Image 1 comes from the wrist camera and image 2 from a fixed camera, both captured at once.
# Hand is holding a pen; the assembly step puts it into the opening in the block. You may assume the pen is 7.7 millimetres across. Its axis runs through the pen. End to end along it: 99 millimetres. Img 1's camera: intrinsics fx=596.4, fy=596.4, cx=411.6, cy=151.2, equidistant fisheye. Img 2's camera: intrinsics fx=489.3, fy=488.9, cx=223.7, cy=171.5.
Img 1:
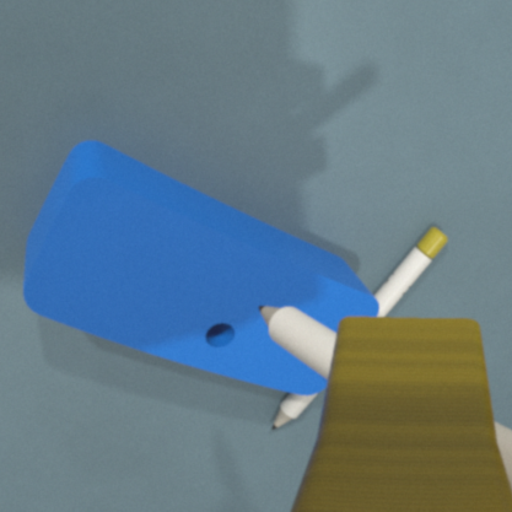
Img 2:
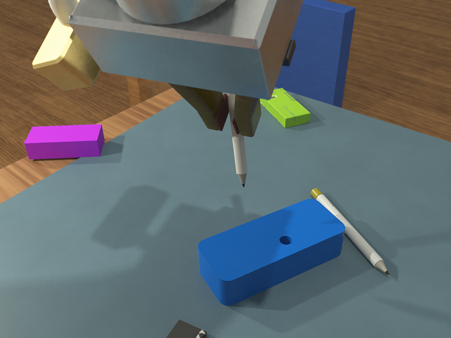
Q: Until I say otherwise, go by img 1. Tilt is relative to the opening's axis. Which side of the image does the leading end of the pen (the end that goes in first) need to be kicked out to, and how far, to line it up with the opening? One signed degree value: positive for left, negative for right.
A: -15°
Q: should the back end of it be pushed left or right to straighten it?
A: left
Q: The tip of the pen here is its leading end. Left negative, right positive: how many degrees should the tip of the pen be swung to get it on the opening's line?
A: 15°
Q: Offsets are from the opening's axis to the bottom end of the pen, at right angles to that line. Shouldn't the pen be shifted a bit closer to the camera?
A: No
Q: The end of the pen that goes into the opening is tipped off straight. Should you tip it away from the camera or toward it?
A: toward
